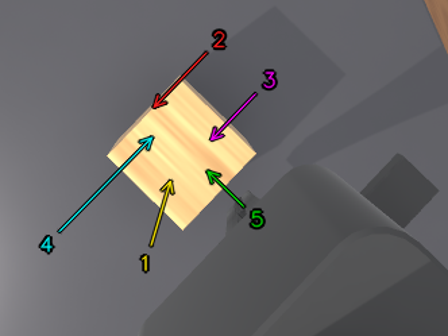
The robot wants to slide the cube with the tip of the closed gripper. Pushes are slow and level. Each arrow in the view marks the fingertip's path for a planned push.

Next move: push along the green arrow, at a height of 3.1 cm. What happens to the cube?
It slides along with almost no turn.
